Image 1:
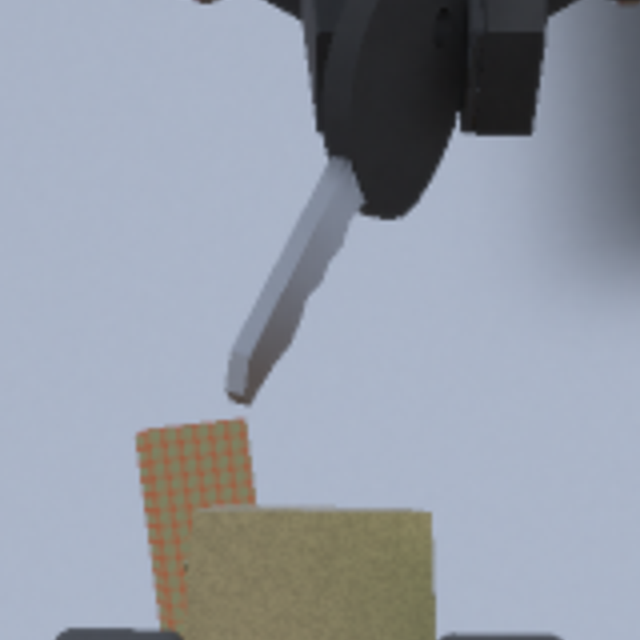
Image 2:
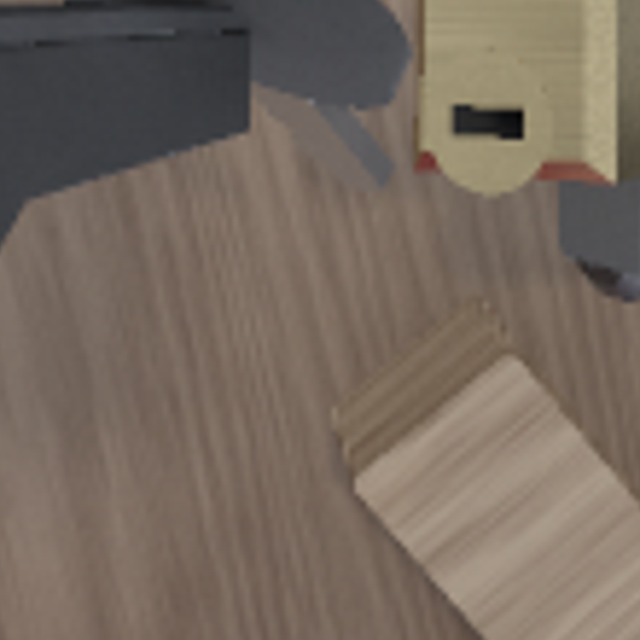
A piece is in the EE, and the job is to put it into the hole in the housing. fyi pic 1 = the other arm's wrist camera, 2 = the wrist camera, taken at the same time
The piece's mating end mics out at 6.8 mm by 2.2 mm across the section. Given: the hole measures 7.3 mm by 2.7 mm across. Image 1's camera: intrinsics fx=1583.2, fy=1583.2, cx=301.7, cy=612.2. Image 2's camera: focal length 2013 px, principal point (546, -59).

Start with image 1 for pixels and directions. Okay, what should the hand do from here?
Swing the piece's rear end 22.3° to the left and 17.0° away from the viewer, pivoting on its leading end. Twist it 13.5° anticlockwise, as seen from its rear end. Shift the piece 3 mm to the right and 1 mm toward the viewer. Then slide it straight in.
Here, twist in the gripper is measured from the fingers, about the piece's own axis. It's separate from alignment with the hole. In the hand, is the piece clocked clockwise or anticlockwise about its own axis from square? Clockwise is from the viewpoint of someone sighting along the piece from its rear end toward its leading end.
clockwise
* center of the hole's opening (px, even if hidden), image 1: (258, 571)
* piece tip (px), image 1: (237, 398)
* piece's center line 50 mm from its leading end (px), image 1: (437, 6)
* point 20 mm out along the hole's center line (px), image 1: (265, 401)
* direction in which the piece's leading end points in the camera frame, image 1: [-0.41, 0.87, -0.29]
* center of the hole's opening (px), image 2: (488, 122)
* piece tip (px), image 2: (360, 176)
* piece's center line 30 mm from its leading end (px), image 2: (247, 43)
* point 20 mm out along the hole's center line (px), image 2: (371, 141)
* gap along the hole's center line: 21 mm
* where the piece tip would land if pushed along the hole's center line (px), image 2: (482, 152)
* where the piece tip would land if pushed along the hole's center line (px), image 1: (227, 574)
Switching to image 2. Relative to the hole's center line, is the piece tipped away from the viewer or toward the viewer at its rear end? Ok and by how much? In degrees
toward, 20.0°
